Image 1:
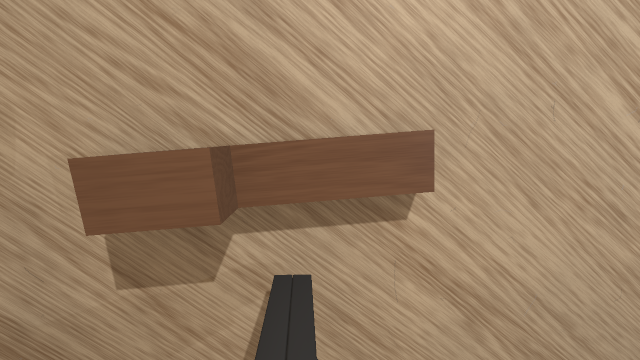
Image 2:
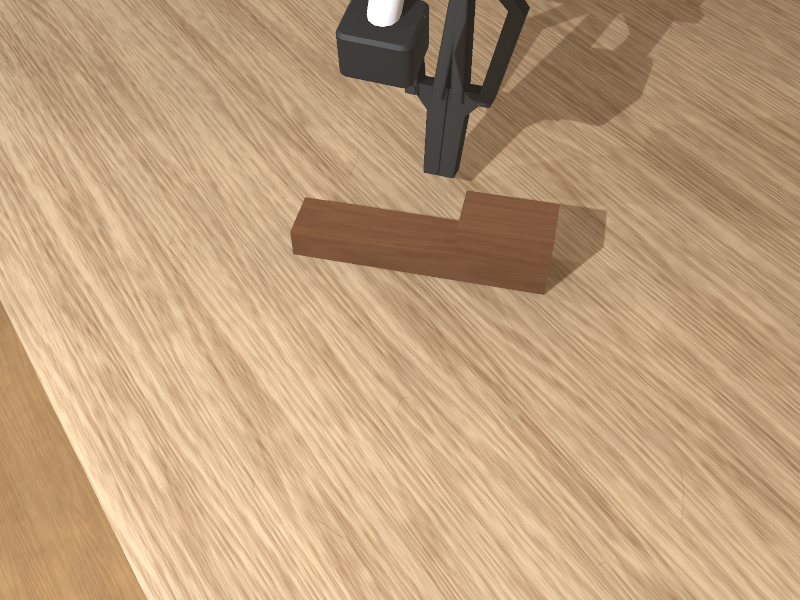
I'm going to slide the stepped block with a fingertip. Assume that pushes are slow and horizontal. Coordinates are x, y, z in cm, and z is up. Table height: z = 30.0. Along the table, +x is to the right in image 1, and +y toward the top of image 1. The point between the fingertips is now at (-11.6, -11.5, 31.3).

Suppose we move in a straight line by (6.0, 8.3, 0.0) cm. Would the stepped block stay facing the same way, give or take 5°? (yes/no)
no

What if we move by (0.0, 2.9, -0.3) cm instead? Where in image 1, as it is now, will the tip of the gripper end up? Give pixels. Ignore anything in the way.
(292, 227)
